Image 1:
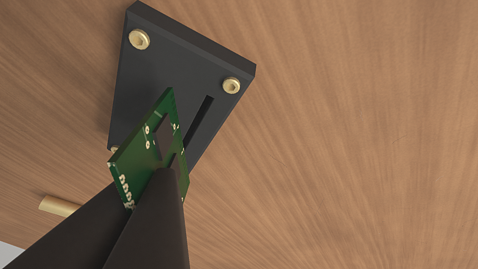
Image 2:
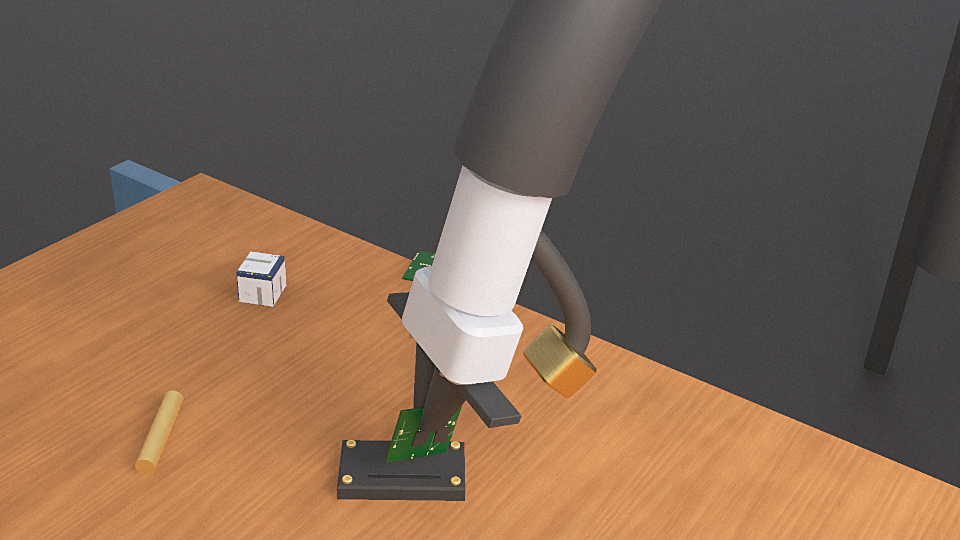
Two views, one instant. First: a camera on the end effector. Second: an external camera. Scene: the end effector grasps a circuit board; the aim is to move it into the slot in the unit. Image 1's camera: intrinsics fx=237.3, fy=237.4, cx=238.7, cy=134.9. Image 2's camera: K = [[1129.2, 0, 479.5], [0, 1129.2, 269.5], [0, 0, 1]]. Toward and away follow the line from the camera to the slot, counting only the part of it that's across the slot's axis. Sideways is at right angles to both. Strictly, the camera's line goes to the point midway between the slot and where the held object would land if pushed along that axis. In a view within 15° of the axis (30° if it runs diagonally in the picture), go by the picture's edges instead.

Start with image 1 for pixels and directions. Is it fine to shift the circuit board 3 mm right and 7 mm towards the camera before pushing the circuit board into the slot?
No. That move goes the wrong way. Tilt the circuit board's tail end 14 degrees away from the camera, pivoting on its leading end. Twist it 30 degrees clockwise, as seen from its tail end. Shift the circuit board 3 mm right and 7 mm away from the camera. Then push it straight in.
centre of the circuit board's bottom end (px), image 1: (180, 140)
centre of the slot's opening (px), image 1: (191, 131)
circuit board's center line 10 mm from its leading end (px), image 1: (172, 158)
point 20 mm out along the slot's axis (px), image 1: (176, 171)
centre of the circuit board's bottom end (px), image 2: (415, 456)
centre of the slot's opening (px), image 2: (404, 476)
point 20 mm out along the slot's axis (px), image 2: (404, 449)
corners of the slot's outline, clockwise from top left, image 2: (368, 473), (440, 474), (440, 478), (368, 477)
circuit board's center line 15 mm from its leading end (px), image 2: (422, 436)
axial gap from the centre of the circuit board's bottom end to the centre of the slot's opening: 12 mm
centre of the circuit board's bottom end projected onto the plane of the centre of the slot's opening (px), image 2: (415, 472)
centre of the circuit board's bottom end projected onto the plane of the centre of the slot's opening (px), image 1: (189, 118)
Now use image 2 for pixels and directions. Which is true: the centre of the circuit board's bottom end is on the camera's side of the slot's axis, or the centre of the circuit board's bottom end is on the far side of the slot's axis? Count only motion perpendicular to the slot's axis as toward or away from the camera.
far side
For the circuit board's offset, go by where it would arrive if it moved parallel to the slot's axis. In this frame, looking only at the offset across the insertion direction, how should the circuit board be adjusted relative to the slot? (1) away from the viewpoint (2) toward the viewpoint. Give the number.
2
